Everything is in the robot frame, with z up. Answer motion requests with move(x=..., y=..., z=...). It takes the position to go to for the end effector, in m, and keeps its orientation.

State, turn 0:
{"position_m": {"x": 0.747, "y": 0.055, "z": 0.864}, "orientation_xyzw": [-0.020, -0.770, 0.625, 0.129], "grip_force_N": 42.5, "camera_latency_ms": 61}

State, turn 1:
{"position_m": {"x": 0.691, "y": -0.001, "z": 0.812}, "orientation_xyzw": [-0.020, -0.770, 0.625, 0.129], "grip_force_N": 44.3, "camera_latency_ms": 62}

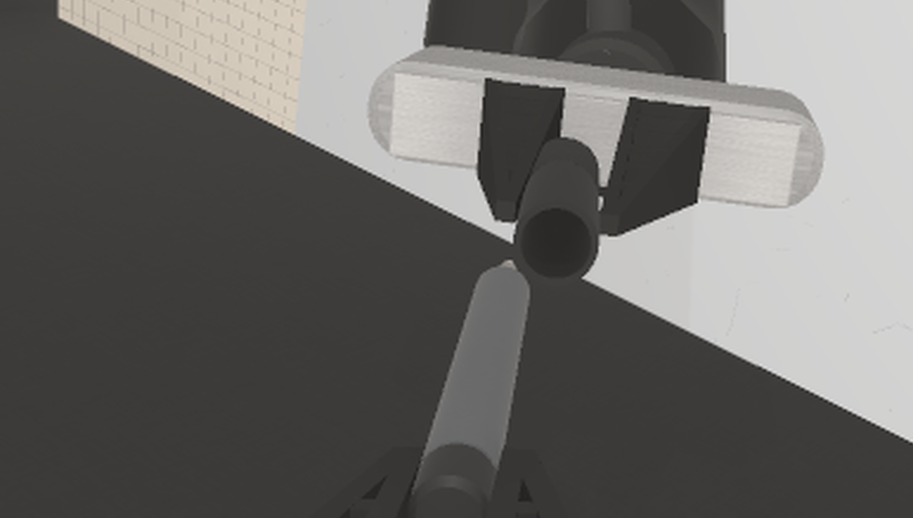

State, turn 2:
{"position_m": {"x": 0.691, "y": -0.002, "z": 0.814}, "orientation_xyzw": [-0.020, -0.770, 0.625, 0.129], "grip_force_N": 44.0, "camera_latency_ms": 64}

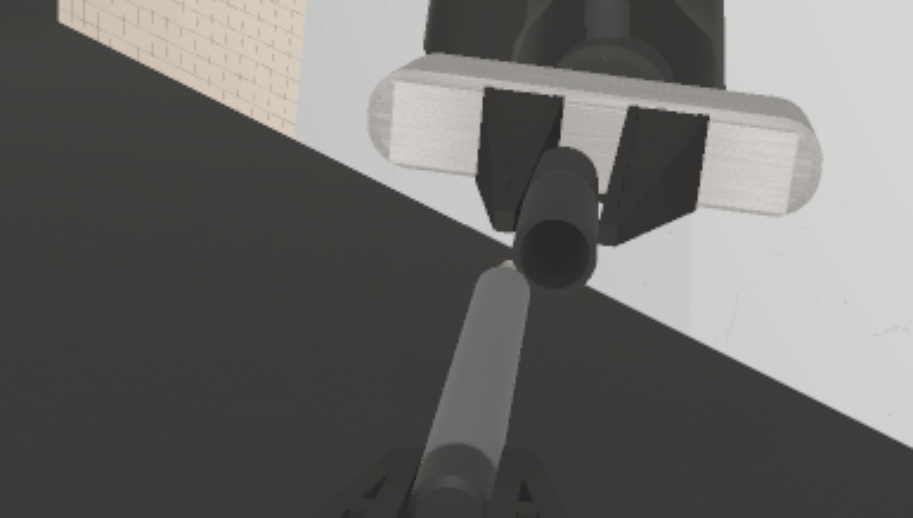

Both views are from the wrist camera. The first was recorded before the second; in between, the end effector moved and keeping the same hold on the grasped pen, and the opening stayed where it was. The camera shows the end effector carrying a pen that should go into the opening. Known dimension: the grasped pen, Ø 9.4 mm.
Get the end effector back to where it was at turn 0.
move(x=0.747, y=0.055, z=0.864)

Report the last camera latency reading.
64 ms
